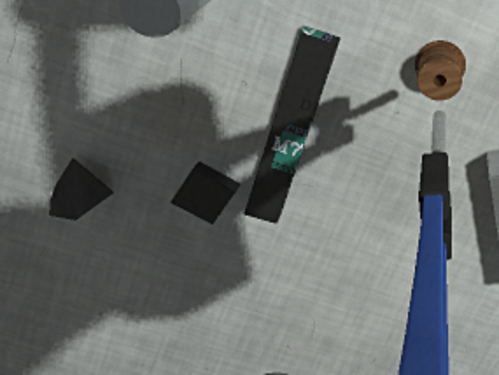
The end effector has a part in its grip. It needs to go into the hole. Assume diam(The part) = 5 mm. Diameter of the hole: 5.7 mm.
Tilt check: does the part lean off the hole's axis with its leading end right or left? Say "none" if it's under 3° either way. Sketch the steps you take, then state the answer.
Leading end at (439, 115)
20 mm back along its center line: (438, 146)
If it were straight, that would be at (438, 145)
The difference has a component of 0.0 px right
At about 2.95 px/mm, that's 0.0 / 2.95 = 0.0 mm
Its rear end leans asin(0.0 / 20) = 0° that way
Answer: none
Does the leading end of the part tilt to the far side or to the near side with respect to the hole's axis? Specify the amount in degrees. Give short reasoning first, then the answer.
Leading end at (439, 115)
20 mm back along its center line: (438, 146)
If it were straight, that would be at (438, 145)
The difference has a component of 0.1 px to the far side
At about 2.57 px/mm, that's 0.1 / 2.57 = 0.0 mm
Its rear end leans asin(0.0 / 20) = 0° that way
Answer: 0°
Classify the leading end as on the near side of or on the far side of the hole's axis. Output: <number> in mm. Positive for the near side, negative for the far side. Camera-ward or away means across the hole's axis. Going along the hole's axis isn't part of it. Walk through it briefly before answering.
Leading end at (439, 115), hole at (439, 80)
Gap along the axis ≈ 23.4 mm
Pushed straight in, it lands at (440, 87)
Its miss has a component of 6.6 px to the far side
Scale that way ≈ 2.14 px/mm
Offset = 6.6 / 2.14 = 3.1 mm
Answer: -3.1
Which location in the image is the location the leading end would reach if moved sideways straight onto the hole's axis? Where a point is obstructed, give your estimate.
(438, 108)
